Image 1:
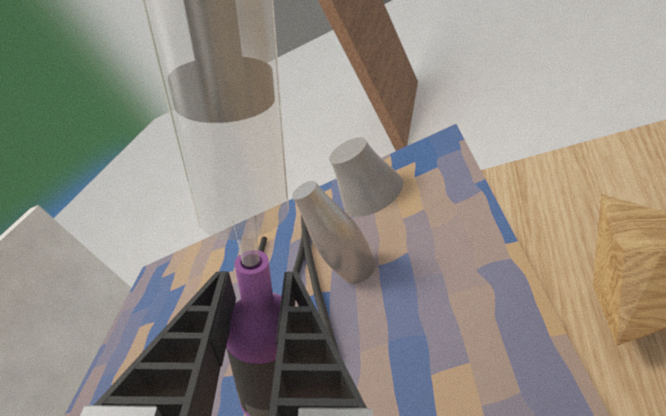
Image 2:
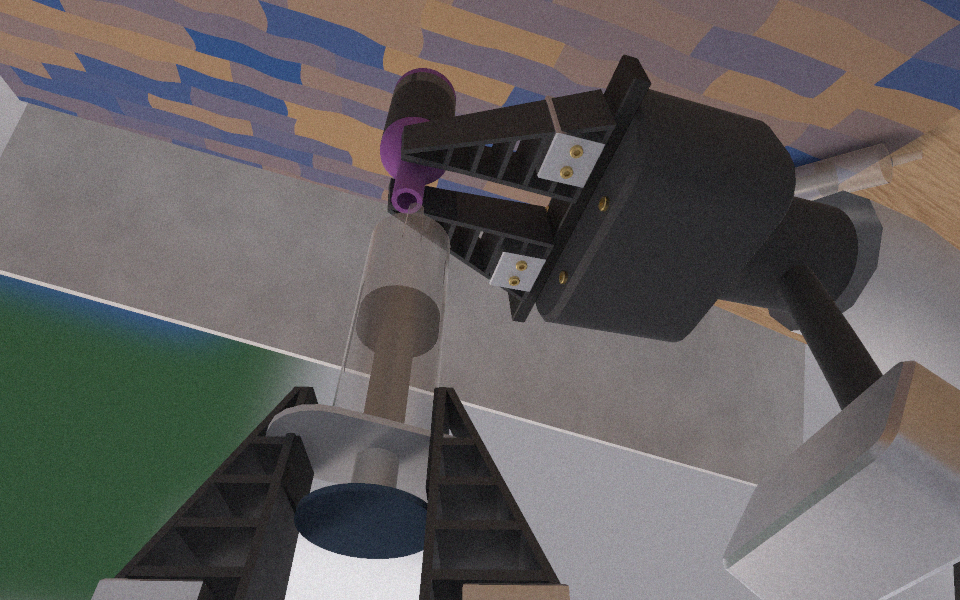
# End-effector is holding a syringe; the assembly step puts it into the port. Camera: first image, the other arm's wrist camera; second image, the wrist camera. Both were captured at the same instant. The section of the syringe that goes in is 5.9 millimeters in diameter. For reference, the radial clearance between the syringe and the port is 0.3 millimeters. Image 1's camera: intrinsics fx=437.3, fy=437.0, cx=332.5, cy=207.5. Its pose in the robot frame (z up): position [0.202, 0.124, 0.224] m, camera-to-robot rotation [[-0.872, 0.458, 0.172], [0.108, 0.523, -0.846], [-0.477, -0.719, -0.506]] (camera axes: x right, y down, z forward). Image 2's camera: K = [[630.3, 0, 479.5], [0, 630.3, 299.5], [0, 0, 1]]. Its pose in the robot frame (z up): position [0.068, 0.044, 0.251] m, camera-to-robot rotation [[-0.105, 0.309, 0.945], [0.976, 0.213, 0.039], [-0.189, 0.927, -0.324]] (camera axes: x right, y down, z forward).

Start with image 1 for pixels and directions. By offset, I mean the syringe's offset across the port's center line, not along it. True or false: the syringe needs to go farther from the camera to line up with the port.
True
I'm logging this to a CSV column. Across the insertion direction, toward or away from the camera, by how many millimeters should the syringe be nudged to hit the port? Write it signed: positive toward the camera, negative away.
-3.3
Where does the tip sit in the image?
(250, 260)
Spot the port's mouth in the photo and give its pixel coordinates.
(251, 261)
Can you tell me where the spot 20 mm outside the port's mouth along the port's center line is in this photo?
(242, 207)
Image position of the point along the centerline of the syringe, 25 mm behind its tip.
(239, 186)
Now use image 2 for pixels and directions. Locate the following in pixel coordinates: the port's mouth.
(406, 201)
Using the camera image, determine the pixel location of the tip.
(416, 208)
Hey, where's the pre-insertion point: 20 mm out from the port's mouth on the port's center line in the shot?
(400, 240)
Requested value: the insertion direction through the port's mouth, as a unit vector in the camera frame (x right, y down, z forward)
[0.02, -0.69, 0.72]
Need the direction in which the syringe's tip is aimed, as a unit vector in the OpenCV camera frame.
[0.02, -0.69, 0.72]
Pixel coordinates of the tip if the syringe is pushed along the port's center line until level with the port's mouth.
(417, 202)
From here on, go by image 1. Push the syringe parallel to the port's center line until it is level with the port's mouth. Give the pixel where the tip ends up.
(252, 269)
